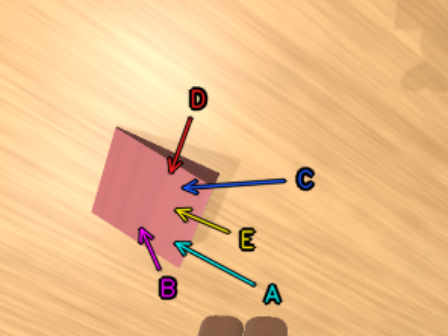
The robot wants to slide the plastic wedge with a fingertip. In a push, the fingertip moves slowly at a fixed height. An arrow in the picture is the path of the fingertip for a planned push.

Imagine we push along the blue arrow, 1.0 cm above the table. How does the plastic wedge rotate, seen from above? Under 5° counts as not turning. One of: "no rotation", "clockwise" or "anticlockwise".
anticlockwise
